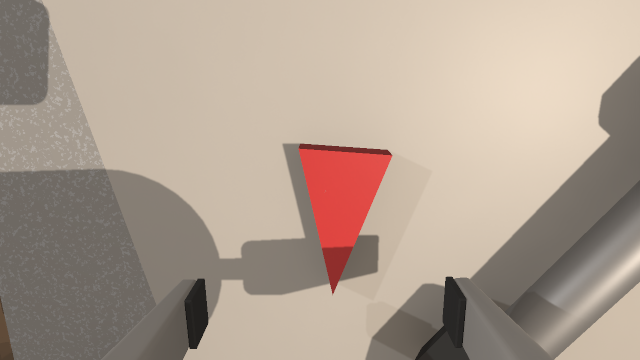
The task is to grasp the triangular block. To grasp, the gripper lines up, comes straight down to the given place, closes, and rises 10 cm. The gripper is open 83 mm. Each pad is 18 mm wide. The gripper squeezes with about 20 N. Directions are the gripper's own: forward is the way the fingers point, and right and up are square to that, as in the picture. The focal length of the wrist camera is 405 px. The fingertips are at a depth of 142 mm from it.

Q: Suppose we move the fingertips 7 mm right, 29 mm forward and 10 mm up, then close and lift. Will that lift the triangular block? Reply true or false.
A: false

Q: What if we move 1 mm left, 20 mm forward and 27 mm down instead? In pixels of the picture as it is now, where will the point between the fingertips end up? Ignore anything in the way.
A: [322, 330]

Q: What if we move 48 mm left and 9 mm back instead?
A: [181, 316]
